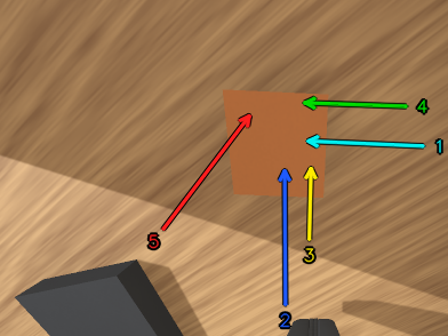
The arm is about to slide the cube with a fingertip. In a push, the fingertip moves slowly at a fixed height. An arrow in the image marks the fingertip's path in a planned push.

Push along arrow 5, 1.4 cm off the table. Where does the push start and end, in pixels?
From (163, 228) to (249, 115)

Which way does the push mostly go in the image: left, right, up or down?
up

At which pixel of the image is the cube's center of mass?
(282, 143)

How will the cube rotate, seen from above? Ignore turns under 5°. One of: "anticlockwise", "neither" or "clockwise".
clockwise
